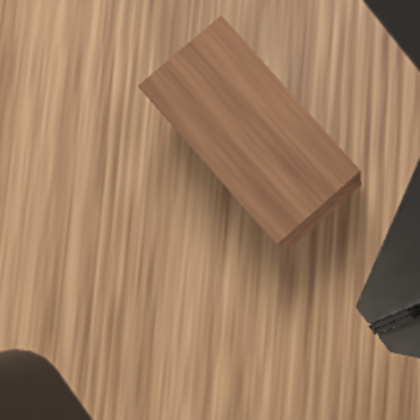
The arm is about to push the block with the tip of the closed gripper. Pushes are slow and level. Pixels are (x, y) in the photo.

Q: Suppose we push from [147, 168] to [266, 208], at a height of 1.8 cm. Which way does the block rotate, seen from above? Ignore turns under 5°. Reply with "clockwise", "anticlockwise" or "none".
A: anticlockwise
